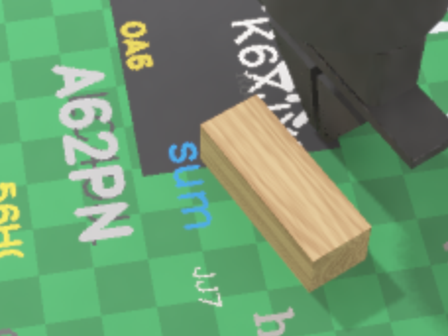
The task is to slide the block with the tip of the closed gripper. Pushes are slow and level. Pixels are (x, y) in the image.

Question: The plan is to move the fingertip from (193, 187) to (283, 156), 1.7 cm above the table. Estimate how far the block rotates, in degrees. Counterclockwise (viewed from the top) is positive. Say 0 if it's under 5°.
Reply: -34

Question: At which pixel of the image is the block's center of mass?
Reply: (282, 191)

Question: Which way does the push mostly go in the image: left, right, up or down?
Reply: right
